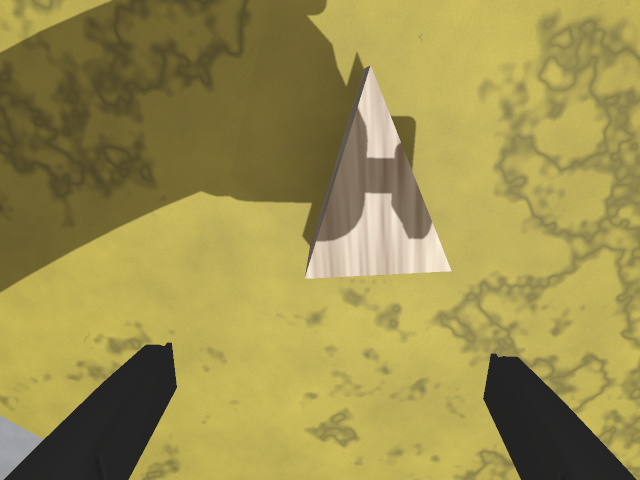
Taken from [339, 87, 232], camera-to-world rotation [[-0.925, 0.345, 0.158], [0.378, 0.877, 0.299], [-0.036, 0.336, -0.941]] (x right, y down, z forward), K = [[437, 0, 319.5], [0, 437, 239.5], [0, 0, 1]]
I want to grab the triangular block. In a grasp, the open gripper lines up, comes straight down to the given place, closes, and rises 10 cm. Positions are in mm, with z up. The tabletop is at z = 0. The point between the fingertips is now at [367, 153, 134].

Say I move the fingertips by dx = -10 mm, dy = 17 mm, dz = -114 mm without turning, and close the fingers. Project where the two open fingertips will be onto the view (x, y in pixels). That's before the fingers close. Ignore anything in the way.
[283, 252] and [443, 257]

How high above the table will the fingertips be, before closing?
20 mm

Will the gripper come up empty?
No

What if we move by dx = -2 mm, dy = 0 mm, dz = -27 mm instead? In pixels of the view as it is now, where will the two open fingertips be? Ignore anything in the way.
[208, 314] and [465, 322]

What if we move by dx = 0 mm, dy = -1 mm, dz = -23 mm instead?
[198, 318] and [461, 327]

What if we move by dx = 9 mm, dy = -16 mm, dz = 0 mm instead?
[115, 325] and [434, 335]

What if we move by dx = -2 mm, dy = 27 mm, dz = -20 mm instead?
[241, 392] and [496, 401]

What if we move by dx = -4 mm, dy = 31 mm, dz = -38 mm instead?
[259, 365] and [484, 372]

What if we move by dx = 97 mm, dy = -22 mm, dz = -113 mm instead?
[70, 259] and [225, 263]

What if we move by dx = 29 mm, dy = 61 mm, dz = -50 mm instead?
[224, 427] and [419, 435]

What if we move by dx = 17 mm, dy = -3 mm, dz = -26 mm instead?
[153, 325] and [406, 333]
